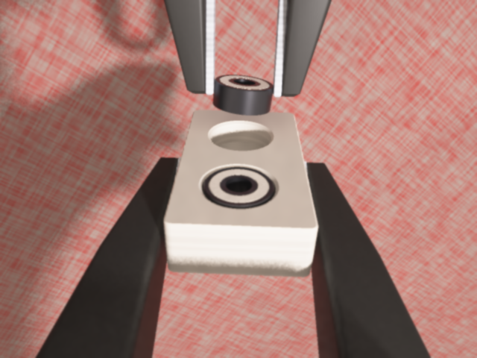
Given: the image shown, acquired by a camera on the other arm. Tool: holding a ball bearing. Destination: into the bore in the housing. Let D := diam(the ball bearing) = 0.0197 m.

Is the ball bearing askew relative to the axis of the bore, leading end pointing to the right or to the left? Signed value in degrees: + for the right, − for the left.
-5

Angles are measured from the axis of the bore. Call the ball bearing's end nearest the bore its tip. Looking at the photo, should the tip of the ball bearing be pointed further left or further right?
It should be pointed further right.

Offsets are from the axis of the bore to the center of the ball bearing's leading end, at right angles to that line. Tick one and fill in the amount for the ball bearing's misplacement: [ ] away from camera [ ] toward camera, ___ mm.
Away from camera, 5 mm

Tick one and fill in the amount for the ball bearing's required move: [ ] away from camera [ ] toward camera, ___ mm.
Toward camera, 5 mm

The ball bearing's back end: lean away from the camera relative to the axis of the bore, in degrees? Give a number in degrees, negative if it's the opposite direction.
6
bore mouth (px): [240, 134]
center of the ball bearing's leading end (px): [241, 105]
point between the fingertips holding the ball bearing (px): [243, 93]
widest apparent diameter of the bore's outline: 61 px
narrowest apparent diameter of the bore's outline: 28 px
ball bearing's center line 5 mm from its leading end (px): [243, 91]
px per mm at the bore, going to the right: 3.0
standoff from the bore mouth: 8 mm
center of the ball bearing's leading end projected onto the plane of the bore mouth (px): [240, 127]
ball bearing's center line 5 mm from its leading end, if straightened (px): [242, 91]
